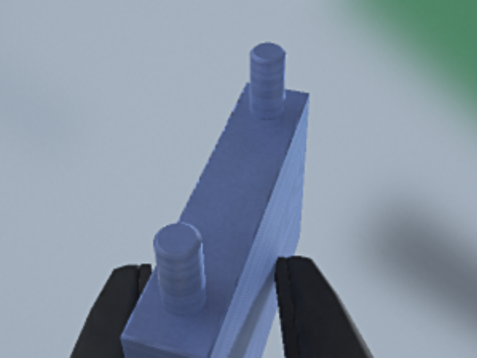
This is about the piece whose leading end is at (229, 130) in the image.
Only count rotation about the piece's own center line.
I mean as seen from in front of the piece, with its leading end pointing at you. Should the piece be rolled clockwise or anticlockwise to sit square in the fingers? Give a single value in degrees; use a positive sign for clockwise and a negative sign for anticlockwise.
-21.1
